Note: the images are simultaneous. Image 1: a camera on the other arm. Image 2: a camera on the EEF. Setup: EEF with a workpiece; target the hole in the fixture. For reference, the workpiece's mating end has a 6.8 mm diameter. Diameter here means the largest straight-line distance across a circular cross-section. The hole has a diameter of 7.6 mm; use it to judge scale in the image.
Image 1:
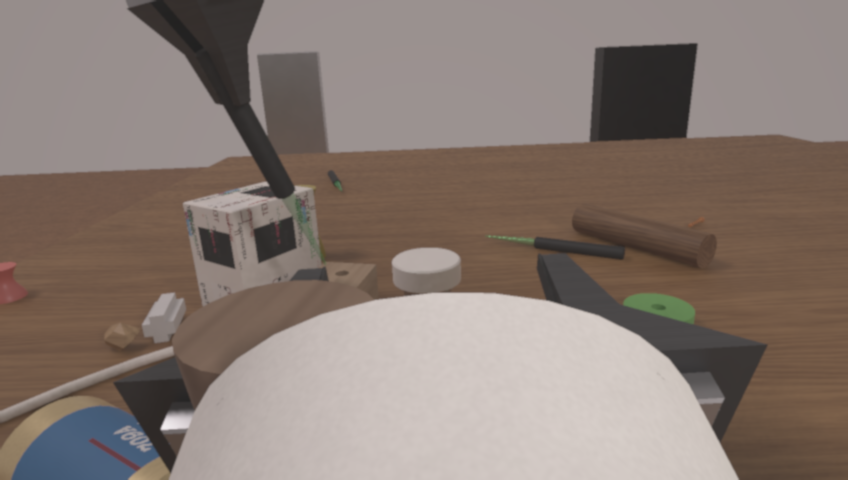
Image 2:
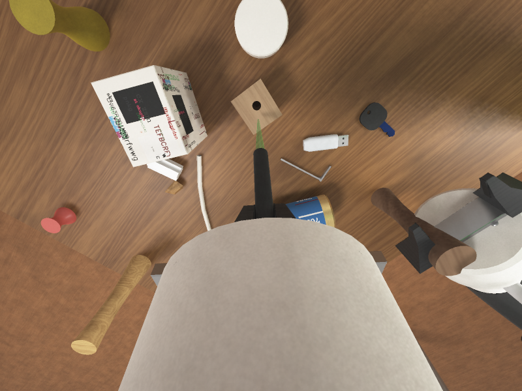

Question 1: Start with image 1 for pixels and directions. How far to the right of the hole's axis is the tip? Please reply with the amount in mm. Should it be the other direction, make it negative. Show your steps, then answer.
Tip at [325, 264], hole at [342, 273]
Gap along the axis ≈ 8.6 mm
Pushed straight in, it lands at [327, 279]
Its miss has a component of 15.6 px to the left
Scale that way ≈ 1.89 px/mm
Offset = 15.6 / 1.89 = 8.3 mm
Final answer: -8.3
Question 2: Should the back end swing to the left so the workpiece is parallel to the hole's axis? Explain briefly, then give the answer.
Tip at [325, 264]
50 mm back along its center line: [281, 186]
If it were straight, that would be at [315, 170]
The difference has a component of 33.9 px to the left
At about 2.12 px/mm, that's 33.9 / 2.12 = 16.0 mm
Its back end leans asin(16.0 / 50) = 19° that way, so its tip points to the right
Final answer: no
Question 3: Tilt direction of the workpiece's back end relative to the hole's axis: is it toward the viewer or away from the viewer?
toward
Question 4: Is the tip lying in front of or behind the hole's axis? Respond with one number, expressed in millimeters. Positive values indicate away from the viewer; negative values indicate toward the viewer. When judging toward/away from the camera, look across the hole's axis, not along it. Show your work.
Tip at [325, 264], hole at [342, 273]
Gap along the axis ≈ 8.6 mm
Pushed straight in, it lands at [327, 279]
Its miss has a component of 4.5 px toward the viewer
Scale that way ≈ 0.7 px/mm
Offset = 4.5 / 0.7 = 6.4 mm
Final answer: -6.4
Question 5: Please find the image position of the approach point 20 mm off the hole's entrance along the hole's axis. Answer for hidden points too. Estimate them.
[338, 238]
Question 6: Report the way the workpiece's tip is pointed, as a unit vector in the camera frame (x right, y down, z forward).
[0.31, 0.76, 0.57]
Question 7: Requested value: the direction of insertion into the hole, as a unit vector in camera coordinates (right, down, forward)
[0.04, 0.95, 0.32]
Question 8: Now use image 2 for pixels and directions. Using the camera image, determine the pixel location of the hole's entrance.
[256, 105]
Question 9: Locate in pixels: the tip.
[258, 119]
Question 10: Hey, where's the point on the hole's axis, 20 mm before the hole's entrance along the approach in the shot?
[256, 107]
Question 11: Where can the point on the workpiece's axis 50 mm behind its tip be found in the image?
[260, 157]
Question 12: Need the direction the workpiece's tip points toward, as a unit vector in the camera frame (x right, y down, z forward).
[-0.04, -0.75, 0.66]
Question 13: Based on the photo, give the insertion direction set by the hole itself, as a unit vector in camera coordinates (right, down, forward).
[-0.02, -0.43, 0.90]
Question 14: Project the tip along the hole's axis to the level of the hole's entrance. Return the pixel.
[258, 118]
